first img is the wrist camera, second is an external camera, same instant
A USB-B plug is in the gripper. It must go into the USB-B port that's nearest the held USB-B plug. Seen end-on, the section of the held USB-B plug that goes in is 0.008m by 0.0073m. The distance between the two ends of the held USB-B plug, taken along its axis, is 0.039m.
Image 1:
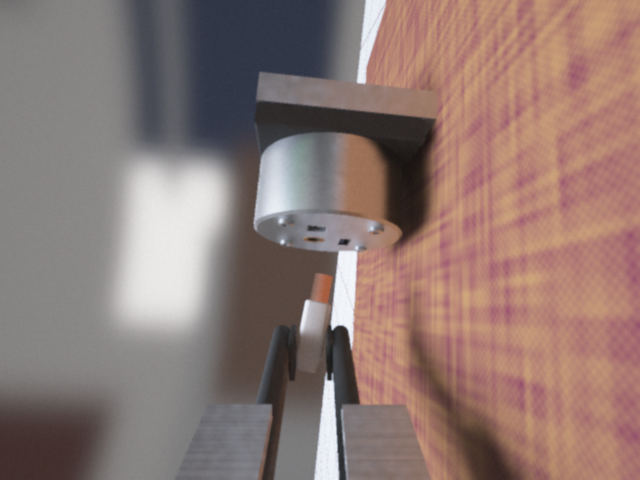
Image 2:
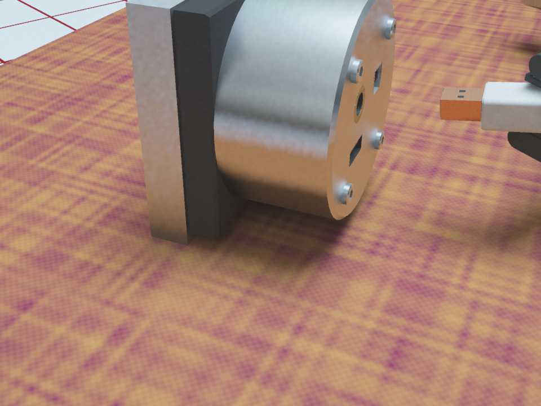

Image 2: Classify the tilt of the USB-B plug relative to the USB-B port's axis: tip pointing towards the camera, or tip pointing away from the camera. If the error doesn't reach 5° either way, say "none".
none

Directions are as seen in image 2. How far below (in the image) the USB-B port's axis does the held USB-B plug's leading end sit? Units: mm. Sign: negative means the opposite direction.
4.3

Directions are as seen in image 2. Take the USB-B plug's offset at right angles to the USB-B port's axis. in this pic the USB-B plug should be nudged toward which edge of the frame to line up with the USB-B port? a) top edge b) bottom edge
a

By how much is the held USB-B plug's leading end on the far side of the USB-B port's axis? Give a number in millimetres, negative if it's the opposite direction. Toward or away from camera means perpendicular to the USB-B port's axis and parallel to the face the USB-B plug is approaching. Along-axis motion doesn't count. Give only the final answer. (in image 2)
1.2

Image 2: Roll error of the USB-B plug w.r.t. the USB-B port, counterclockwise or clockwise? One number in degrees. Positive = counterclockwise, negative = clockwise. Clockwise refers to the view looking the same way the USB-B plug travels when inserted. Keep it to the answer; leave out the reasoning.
4.7
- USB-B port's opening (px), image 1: (316, 228)
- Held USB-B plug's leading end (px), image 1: (324, 275)
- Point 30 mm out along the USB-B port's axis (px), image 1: (312, 297)
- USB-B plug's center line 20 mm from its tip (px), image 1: (315, 322)
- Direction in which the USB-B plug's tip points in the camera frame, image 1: [0.19, -0.94, 0.28]
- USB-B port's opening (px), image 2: (377, 79)
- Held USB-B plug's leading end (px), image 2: (441, 104)
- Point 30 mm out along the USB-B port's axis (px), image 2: (477, 95)
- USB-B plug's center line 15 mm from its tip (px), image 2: (494, 106)
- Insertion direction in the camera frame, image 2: [-0.93, -0.21, 0.32]
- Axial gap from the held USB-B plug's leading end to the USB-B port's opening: 20.3 mm
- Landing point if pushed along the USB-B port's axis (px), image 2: (375, 93)
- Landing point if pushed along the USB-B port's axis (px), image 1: (326, 230)

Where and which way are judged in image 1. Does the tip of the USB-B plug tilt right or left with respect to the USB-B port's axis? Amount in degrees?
7.2° right

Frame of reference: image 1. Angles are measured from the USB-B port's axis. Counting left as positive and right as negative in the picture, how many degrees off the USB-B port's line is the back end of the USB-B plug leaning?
7.2°
